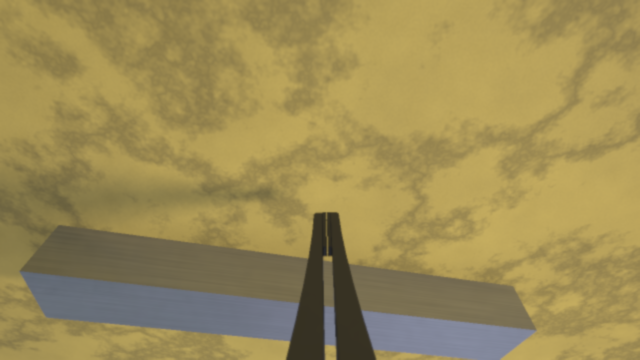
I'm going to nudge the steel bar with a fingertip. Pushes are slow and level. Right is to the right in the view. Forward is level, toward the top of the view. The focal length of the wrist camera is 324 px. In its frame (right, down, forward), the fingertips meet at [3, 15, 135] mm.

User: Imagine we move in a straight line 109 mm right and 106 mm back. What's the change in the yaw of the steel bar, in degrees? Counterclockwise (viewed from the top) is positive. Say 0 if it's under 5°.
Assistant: -12

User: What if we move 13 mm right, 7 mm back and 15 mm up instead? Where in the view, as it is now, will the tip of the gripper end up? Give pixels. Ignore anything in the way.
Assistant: [360, 254]

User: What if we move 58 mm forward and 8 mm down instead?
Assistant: [328, 71]

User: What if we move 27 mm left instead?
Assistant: [261, 216]

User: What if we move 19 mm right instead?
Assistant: [372, 216]
